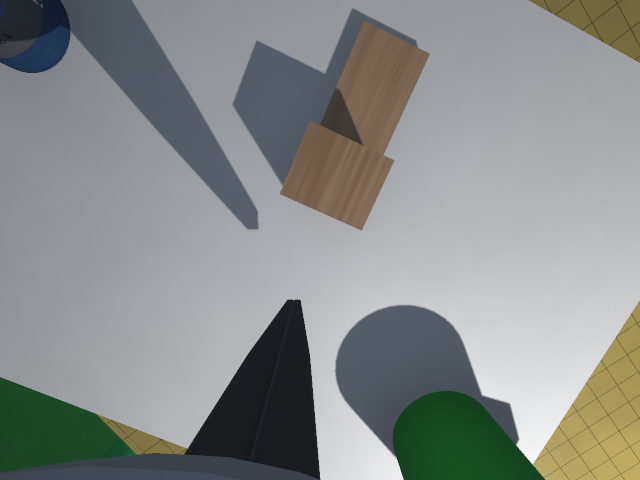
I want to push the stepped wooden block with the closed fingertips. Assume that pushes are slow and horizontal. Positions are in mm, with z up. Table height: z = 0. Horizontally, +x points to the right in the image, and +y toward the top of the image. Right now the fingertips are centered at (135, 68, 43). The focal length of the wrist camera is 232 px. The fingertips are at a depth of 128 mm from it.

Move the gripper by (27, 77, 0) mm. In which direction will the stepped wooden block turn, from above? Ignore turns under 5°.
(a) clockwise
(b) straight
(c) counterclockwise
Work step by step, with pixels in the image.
The push goes from (294, 308) to (344, 165).
In the image, it goes mostly up.
The center of mass is at (344, 157). Projected to the push's height, it's at (350, 146).
The push's line passes through the center of mass.
Pushing up, through the center of mass, slides it with almost no turn.
Answer: b

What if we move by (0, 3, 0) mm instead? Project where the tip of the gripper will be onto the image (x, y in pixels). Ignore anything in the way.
(294, 303)

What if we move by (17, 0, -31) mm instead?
(324, 289)
